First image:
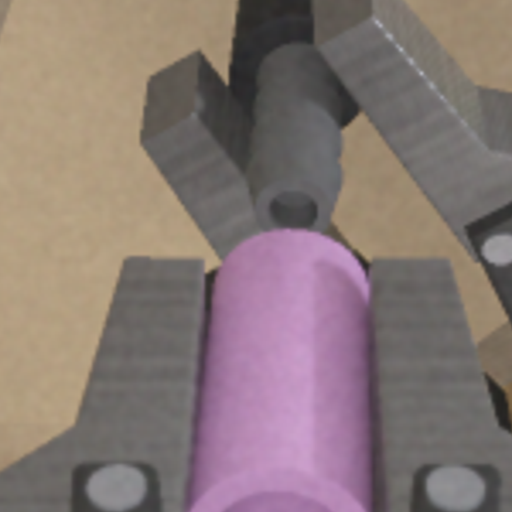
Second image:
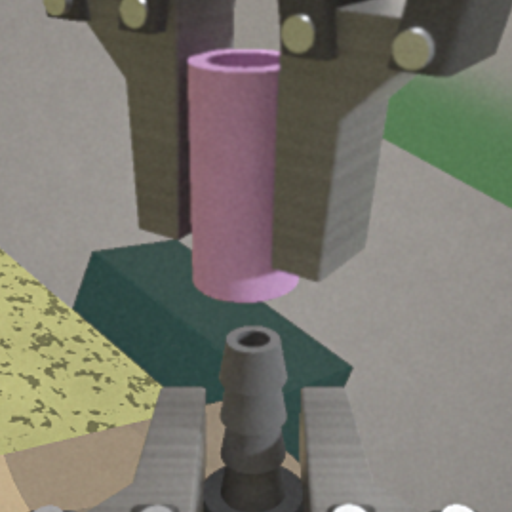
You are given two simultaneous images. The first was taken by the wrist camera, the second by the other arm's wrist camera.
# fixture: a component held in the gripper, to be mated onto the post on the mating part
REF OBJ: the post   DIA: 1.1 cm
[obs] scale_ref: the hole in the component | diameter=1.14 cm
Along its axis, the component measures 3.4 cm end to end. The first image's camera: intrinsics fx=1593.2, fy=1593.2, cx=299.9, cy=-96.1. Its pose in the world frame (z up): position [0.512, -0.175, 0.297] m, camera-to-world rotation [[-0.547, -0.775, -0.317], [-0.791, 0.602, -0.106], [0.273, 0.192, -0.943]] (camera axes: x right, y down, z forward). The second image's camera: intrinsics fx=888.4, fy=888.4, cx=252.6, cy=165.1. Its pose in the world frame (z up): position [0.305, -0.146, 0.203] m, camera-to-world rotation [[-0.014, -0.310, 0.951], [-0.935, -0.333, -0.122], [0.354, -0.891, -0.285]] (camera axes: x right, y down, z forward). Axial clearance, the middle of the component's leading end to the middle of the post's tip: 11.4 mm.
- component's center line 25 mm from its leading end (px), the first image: (282, 465)
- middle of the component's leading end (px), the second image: (245, 279)
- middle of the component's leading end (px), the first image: (291, 292)
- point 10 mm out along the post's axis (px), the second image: (253, 281)
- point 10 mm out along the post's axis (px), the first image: (290, 266)
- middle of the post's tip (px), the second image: (253, 338)
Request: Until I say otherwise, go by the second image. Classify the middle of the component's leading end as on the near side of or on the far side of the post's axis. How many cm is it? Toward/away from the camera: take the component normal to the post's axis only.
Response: near side, 0.20 cm
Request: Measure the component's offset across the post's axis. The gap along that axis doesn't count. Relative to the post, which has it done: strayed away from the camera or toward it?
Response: toward
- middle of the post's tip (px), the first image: (293, 211)
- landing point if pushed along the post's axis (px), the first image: (294, 229)
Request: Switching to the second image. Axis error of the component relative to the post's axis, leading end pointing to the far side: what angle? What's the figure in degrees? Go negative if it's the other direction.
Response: 0.0
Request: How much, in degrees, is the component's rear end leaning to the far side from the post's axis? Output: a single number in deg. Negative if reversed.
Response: 0.0
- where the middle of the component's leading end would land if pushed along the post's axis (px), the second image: (245, 345)
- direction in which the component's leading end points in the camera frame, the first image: [0.03, -0.39, 0.92]
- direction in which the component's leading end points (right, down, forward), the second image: [0.00, 0.95, 0.31]
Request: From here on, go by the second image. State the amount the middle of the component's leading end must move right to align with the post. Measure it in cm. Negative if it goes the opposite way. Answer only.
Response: 0.11
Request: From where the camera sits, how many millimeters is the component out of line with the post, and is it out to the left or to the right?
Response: 1.1 mm, to the left
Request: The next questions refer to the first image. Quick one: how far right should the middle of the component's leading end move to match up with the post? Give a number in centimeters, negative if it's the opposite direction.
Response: -0.02
